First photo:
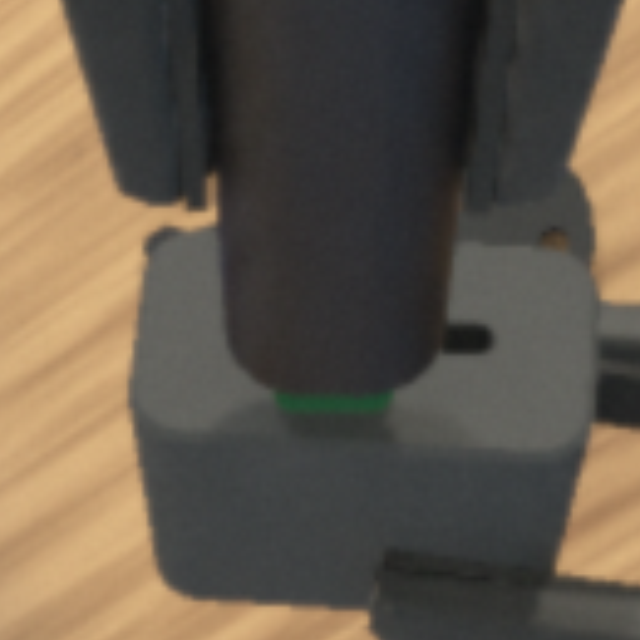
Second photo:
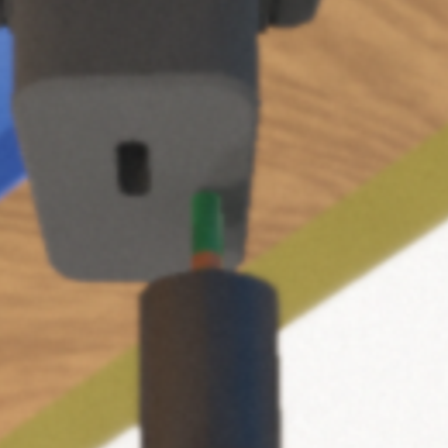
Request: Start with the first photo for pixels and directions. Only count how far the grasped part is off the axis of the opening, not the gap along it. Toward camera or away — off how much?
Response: 5.7 mm toward the camera.
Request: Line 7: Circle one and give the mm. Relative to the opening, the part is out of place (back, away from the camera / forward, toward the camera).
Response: Forward, toward the camera, 5.7 mm
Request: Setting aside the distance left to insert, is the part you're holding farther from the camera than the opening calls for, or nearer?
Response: Nearer
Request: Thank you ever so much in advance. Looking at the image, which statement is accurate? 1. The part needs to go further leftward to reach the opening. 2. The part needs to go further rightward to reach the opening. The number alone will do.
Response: 2
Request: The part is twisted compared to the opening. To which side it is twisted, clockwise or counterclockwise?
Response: Counterclockwise
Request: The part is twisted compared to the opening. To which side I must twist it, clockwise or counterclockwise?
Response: Clockwise
